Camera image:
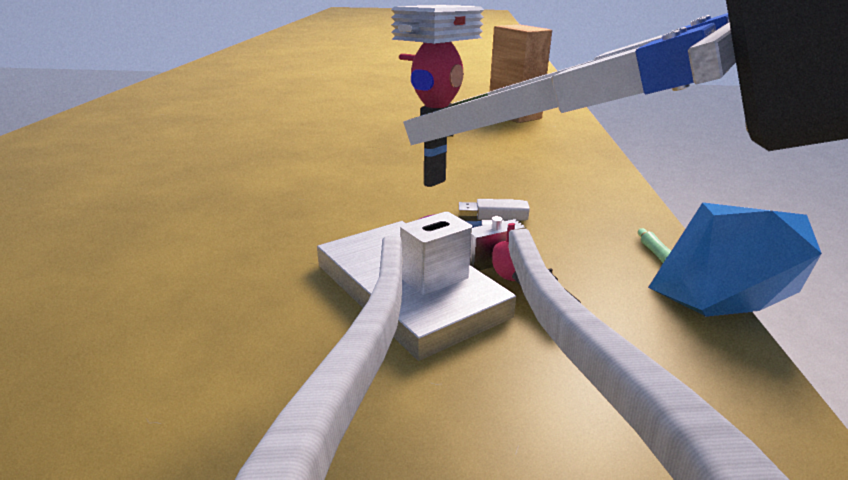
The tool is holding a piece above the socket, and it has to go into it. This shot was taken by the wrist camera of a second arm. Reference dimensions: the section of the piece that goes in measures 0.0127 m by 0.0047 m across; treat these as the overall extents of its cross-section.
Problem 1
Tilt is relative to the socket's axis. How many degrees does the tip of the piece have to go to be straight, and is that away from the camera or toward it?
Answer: 3°, away from the camera
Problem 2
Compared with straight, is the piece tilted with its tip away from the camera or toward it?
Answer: It's tilted with its tip toward the camera.
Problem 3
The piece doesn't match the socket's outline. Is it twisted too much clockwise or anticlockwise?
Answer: anticlockwise
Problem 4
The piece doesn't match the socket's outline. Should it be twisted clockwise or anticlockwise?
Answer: clockwise
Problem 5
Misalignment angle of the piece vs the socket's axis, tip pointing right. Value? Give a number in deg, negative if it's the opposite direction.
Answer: 0
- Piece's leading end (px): (434, 183)
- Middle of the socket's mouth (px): (436, 226)
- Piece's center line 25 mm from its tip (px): (436, 126)
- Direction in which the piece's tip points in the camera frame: [-0.01, 0.90, 0.43]
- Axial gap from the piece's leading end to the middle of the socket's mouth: 21.7 mm
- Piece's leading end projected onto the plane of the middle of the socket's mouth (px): (433, 227)
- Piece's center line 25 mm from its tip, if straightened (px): (436, 127)
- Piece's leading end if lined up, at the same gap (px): (437, 182)
